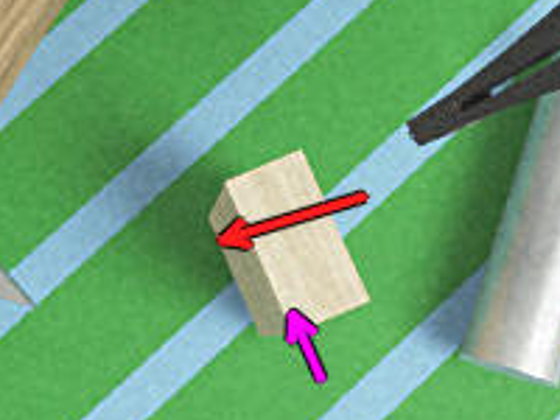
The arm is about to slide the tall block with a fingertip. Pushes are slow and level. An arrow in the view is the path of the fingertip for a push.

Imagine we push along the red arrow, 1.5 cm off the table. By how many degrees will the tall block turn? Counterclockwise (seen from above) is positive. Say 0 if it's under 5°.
53
